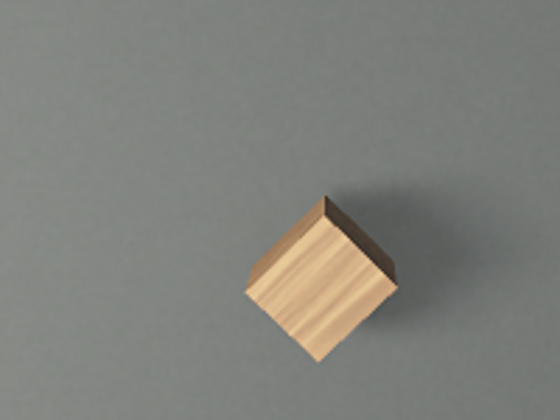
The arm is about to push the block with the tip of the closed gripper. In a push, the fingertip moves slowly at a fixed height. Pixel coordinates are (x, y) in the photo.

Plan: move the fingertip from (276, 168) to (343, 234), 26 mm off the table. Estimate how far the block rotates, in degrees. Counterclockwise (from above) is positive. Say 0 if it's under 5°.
-35
